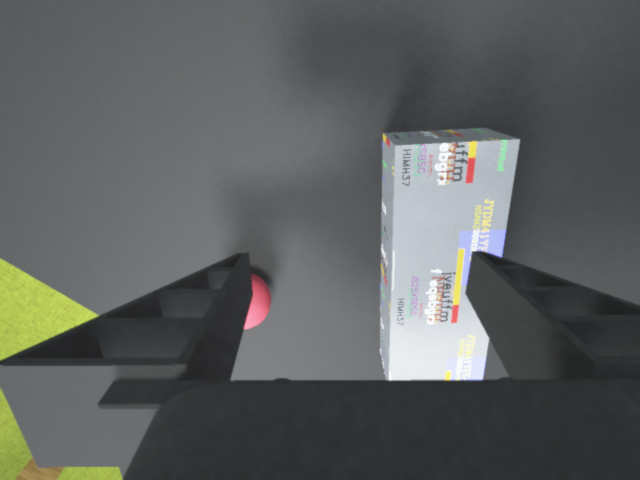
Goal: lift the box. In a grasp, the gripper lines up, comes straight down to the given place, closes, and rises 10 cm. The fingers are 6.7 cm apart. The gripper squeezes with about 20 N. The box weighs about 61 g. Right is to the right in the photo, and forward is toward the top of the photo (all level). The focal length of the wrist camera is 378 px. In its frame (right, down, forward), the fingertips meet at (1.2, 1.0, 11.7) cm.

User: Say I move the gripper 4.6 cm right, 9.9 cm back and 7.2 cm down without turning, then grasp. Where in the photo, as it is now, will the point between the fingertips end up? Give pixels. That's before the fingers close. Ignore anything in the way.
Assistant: (419, 363)

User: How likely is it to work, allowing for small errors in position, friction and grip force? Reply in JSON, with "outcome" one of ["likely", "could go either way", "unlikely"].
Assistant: {"outcome": "likely"}
